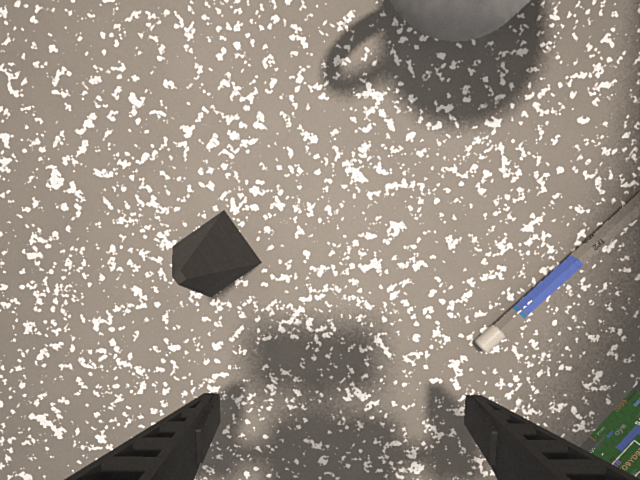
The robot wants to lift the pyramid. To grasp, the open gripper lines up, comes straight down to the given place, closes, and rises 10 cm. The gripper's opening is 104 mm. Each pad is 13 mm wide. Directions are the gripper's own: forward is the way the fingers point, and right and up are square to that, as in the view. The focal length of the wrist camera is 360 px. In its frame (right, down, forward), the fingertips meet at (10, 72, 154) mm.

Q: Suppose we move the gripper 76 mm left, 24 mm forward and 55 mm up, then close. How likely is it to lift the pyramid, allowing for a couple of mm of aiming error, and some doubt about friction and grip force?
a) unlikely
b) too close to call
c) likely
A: c

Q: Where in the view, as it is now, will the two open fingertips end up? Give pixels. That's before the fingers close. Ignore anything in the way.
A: (68, 268) and (289, 270)

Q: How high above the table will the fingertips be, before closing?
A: 32 mm
